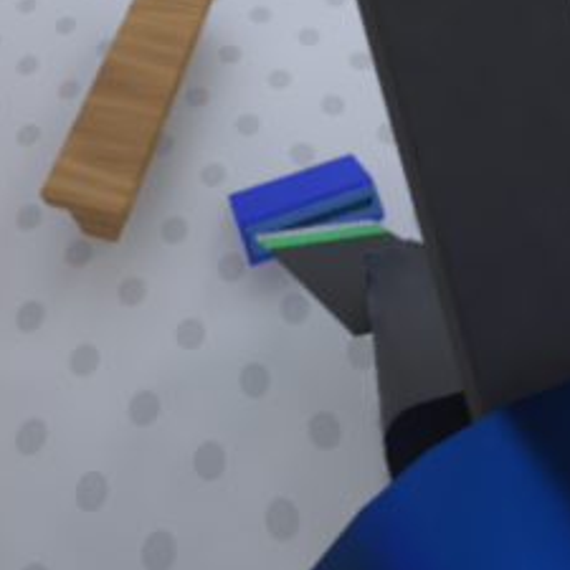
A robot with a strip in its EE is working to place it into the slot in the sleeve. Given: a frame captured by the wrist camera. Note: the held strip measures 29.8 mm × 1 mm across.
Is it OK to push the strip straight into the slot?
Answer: Not yet. Tilt the strip's rear end 11° to the left and 11° toward the top of the picture, pivoting on its leading end. Twist it 13° anticlockwise, as seen from its rear end. Move the strip 2.5 mm to the right and 1.3 mm toward the top of the picture. Then push it straight in.

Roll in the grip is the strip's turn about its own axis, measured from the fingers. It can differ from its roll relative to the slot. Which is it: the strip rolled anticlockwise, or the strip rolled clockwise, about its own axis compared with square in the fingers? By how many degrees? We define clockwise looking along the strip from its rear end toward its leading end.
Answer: 13° clockwise

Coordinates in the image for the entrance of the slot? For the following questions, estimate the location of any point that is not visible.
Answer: (316, 220)

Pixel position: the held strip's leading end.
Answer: (314, 229)

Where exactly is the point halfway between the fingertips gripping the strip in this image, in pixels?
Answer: (396, 279)

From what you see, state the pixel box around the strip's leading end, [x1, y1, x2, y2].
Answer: [257, 219, 370, 239]

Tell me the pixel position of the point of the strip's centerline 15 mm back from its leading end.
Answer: (340, 247)

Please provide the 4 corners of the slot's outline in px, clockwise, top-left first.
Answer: (258, 235), (370, 196), (373, 205), (261, 244)

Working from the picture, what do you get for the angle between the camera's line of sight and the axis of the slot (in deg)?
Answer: 11

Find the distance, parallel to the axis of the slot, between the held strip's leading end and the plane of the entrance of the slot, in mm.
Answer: Unclear when looking along the axis: roughly 0 to 15 mm. A look from the side would settle it.

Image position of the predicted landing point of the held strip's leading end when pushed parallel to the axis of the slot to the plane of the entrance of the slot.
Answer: (307, 225)

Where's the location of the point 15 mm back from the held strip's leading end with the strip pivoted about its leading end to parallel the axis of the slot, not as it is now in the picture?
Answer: (326, 234)
